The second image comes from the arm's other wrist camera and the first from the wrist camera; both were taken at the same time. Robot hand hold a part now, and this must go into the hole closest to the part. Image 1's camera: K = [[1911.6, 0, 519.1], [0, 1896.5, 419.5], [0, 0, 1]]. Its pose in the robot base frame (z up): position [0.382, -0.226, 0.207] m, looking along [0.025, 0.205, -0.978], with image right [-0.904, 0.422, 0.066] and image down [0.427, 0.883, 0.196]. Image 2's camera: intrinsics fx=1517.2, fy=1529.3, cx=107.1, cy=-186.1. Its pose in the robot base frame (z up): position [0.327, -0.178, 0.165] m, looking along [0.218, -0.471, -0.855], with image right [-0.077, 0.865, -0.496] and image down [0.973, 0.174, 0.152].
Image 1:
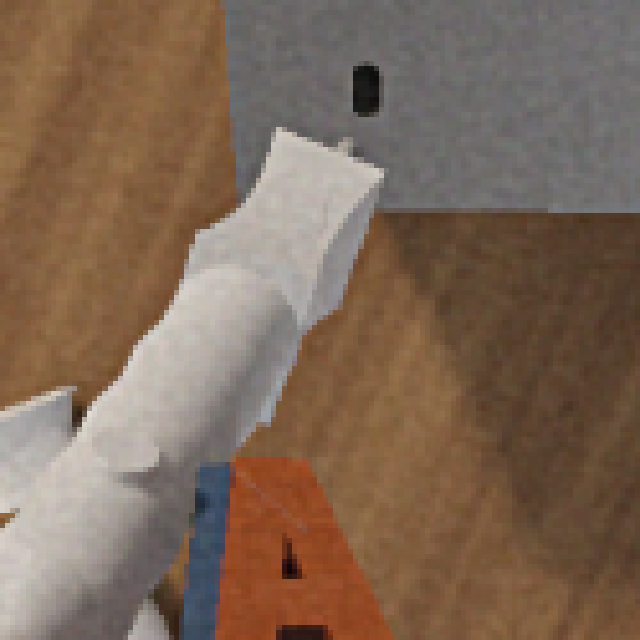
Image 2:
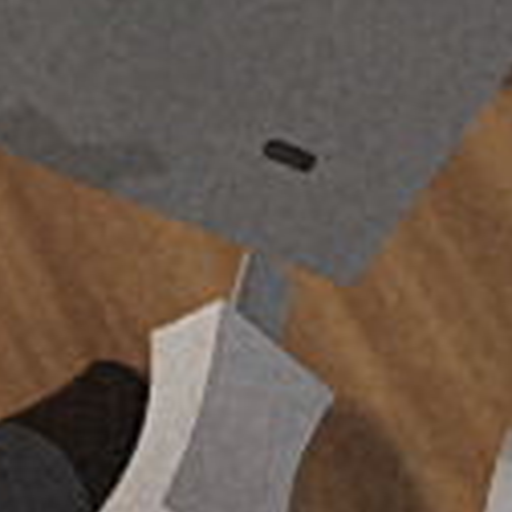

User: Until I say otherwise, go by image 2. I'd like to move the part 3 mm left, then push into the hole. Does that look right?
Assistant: Not yet. That move goes the wrong way. Tilt the part's tail end 18° right and 5° towards the camera, pivoting on its tip. Twist it 15° counterclockwise, as seen from its tail end. Move the part 3 mm right. Then slide it straight in.
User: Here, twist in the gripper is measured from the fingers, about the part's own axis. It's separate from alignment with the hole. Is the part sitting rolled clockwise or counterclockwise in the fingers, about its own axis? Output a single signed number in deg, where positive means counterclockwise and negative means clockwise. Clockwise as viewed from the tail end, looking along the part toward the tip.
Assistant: -17
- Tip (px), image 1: (345, 166)
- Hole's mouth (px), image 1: (366, 91)
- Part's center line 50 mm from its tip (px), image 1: (100, 529)
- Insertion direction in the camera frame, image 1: [-0.05, -0.71, 0.71]
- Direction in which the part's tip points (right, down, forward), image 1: [0.20, -0.52, 0.83]
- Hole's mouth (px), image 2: (289, 155)
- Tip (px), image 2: (269, 267)
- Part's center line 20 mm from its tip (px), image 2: (209, 482)
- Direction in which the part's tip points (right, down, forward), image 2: [0.30, -0.54, 0.79]
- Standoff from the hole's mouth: 14 mm
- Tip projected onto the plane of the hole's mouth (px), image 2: (254, 156)
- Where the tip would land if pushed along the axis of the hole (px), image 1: (348, 62)
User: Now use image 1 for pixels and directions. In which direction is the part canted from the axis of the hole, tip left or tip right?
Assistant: Right
